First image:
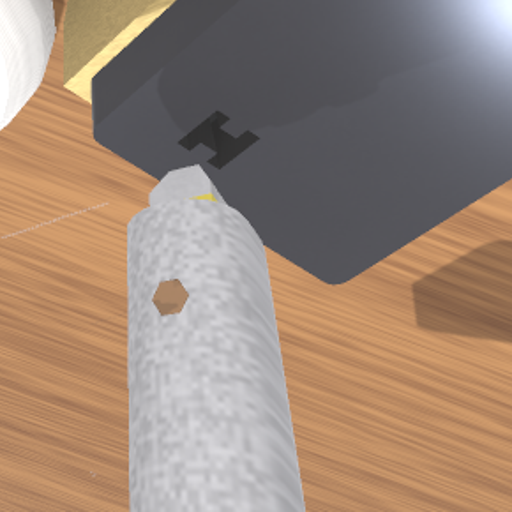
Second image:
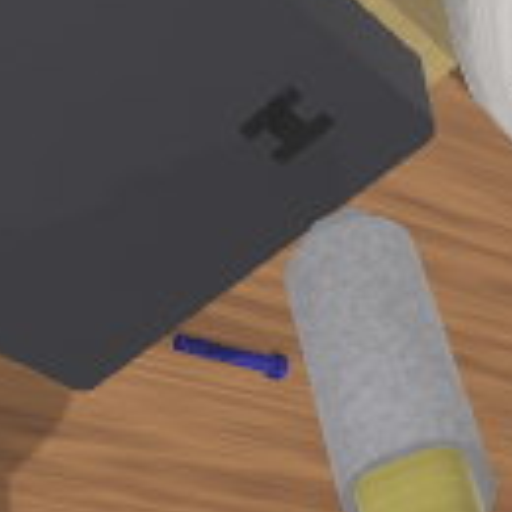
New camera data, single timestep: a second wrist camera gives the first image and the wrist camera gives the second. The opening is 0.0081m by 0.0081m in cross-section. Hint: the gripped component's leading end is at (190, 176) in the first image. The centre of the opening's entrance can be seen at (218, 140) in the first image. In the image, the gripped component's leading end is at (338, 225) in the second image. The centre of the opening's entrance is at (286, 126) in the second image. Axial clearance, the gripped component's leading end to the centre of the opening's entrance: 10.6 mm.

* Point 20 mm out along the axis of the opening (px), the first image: (246, 267)
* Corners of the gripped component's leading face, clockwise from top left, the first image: (169, 171), (198, 164), (210, 182), (182, 189)
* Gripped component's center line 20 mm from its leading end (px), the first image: (203, 340)
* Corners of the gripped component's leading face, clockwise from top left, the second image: (317, 221), (350, 206), (359, 230), (327, 244)
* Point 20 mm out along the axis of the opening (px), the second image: (305, 262)
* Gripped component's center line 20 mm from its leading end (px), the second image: (376, 352)
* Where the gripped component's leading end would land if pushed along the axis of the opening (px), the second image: (327, 157)
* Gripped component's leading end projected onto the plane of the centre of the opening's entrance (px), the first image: (179, 116)

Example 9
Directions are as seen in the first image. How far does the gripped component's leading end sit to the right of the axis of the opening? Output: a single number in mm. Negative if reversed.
-4.6

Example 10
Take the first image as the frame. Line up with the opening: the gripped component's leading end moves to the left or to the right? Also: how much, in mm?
Right, 4.6 mm

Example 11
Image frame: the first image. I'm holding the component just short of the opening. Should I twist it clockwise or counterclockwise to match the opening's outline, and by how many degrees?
Counterclockwise, 23 degrees.

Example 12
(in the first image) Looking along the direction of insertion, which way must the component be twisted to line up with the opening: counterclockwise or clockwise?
counterclockwise

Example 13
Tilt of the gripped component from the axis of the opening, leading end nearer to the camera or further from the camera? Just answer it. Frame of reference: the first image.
Nearer

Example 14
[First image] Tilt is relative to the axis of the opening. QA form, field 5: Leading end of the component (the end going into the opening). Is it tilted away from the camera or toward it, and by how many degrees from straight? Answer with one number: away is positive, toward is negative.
-6°

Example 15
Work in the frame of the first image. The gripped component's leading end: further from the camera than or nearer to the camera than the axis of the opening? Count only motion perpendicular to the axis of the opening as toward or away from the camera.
Nearer

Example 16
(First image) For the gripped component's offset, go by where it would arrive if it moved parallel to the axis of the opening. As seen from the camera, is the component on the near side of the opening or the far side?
near

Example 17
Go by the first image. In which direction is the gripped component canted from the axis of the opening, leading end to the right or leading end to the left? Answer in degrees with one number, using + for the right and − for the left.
5

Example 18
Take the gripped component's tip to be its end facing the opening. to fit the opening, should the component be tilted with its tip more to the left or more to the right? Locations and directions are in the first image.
left
